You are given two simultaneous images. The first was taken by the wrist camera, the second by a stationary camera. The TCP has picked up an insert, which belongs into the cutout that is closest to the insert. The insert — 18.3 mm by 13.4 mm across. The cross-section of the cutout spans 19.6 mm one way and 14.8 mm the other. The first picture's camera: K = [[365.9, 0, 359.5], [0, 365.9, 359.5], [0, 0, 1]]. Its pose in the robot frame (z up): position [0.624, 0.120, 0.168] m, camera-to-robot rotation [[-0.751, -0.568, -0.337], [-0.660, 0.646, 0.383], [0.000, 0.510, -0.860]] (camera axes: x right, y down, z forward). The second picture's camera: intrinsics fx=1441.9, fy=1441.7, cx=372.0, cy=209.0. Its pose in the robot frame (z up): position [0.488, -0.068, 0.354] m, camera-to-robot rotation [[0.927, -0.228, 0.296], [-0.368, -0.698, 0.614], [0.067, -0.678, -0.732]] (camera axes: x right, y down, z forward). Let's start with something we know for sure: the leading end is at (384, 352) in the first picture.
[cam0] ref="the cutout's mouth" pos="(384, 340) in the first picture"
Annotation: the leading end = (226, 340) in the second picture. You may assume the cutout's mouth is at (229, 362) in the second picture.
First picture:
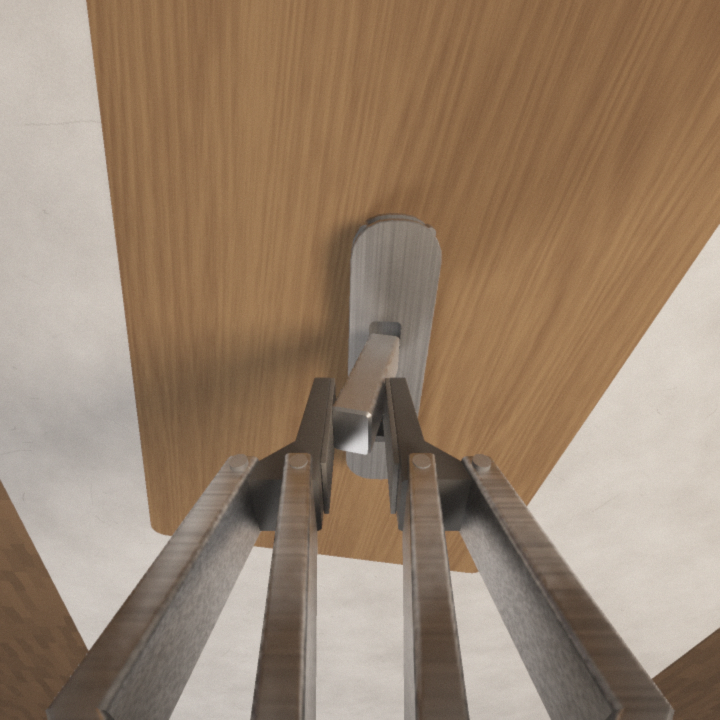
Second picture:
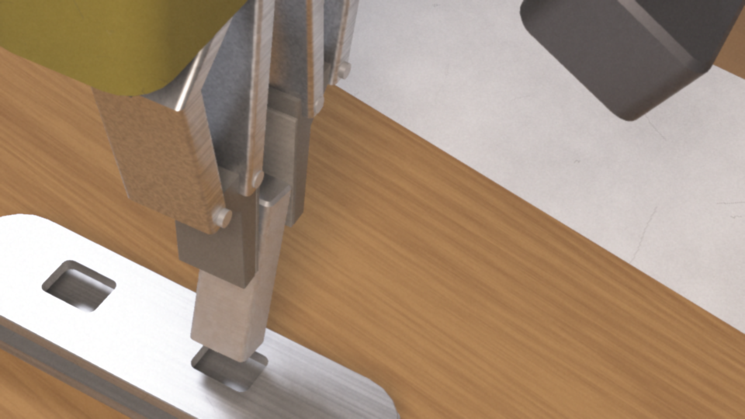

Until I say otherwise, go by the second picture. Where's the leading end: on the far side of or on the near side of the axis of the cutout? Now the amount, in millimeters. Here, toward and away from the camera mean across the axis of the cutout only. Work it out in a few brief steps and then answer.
The second picture: leading end at (226, 340), cutout at (229, 362)
The first picture: leading end at (384, 352), cutout at (384, 340)
Let g be the gap along the axis, d the offset away from the second picture's camera, and s the offset to the right in the second picture
s ≈ -0.8 mm
In the second picture it looks 6.0 mm out along the axis: 0.6 g + 0.8 d = 6.0
In the first picture it looks -0.7 mm across the axis (right is positive): -0.92 d - 0.4 s = -0.7
Solving: g = 8.5 mm, d = 1.1 mm
=> Far side, 1.1 mm
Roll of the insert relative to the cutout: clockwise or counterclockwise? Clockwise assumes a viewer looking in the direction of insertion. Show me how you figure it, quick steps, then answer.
Across its leading end, its midline runs from (201, 329) to (251, 352)
Matched to the cutout, that would run from (202, 328) to (250, 353)
So it's rolled about 2° counterclockwise
=> Counterclockwise
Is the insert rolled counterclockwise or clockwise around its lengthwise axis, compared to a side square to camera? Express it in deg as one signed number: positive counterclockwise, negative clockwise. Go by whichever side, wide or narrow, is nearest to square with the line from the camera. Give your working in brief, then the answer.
Across its leading end, its midline runs from (201, 329) to (251, 352)
Square to the camera, that would run from (197, 336) to (255, 345)
So it's rolled about 24° clockwise
=> -24
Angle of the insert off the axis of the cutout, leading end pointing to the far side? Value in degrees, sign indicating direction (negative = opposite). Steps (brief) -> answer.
If it were straight, the insert would be seen about 38° from end-on
It's seen about 50° from end-on
Its back end leans 50 - 38 = 12° to the far side, so its leading end points to the near side
=> -12
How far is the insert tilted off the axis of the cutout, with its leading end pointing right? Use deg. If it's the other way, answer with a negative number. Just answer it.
-8
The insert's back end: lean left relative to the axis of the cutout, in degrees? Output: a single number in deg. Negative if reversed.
-8
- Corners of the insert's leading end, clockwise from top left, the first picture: (371, 334), (397, 337), (396, 369), (371, 366)
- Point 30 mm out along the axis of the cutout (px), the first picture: (388, 376)
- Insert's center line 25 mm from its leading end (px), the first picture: (371, 382)
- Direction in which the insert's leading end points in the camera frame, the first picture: [0.25, -0.49, 0.83]
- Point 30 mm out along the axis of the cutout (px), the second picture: (228, 296)
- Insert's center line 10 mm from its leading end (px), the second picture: (230, 313)
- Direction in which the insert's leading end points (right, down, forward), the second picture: [-0.18, 0.82, 0.55]
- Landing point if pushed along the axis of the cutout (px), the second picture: (226, 359)
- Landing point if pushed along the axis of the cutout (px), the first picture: (383, 343)
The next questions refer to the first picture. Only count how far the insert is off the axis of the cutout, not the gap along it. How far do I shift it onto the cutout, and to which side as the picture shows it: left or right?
0.7 mm to the right
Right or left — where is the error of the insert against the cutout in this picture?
Left
